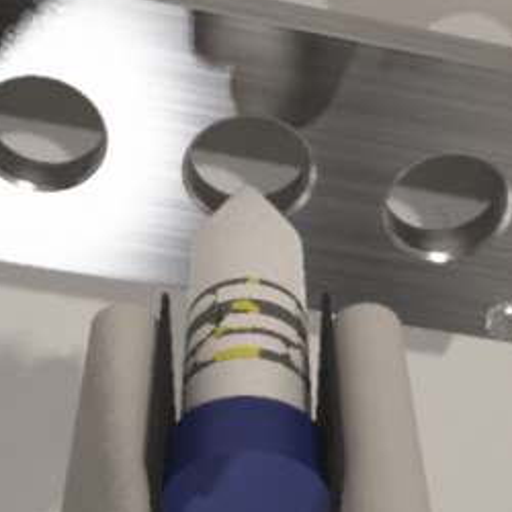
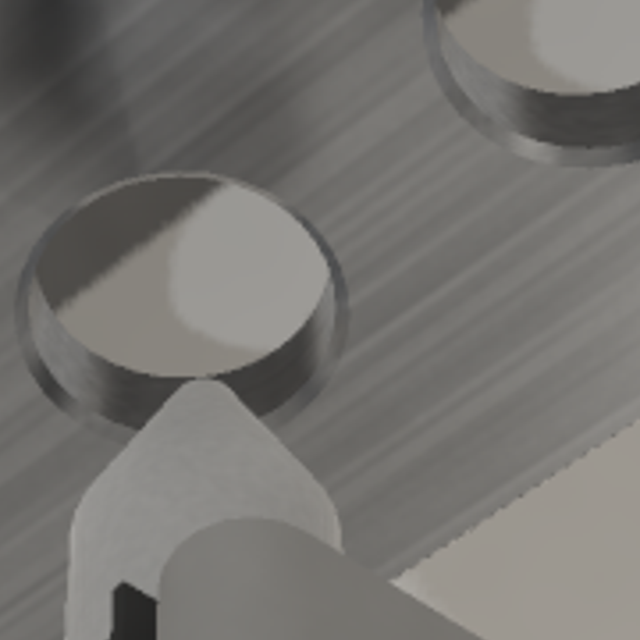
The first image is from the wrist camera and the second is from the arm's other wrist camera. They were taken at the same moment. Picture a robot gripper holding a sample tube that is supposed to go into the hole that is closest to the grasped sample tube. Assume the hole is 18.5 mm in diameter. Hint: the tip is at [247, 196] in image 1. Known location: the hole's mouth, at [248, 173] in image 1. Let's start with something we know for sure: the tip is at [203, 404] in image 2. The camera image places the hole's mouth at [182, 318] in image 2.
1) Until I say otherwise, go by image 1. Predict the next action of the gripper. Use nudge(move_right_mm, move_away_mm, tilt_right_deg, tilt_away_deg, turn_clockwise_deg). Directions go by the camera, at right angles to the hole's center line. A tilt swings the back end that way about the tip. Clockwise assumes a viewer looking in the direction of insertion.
nudge(0.2, 1.4, 0, 0, 0)
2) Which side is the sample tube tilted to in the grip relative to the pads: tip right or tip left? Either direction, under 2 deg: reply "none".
none
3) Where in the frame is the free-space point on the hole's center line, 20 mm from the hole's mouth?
[249, 255]
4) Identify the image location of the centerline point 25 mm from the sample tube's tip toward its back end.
[246, 310]
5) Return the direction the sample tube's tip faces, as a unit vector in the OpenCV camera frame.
[0.00, -0.63, 0.78]
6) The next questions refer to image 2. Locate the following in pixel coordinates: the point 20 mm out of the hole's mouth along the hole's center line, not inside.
[181, 521]
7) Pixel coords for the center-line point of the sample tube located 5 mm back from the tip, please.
[204, 456]
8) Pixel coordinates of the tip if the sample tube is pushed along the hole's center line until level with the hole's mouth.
[203, 327]
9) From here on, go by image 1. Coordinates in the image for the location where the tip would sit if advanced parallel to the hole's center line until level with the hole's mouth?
[247, 165]
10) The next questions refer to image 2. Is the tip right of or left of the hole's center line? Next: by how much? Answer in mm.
1.3 mm right
